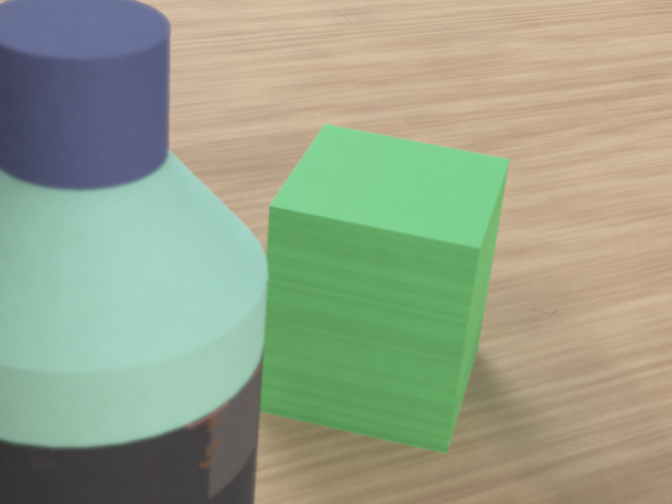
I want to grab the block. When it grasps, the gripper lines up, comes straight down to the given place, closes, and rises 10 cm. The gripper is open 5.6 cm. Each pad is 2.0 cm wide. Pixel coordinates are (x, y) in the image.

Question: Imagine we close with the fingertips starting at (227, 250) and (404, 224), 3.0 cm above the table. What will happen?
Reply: It slips out as the fingers close.
